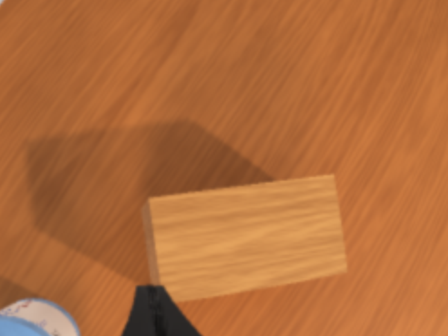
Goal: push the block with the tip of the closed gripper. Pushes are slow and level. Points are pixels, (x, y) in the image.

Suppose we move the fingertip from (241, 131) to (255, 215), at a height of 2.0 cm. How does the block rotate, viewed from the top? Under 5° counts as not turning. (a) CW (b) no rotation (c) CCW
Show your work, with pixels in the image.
In the image, it goes mostly down.
The center of mass is at (237, 238). Projected to the push's height, it's at (230, 238).
The push's line passes right of the center of mass.
Pushing down, right of the center of mass, turns it clockwise.
Answer: a
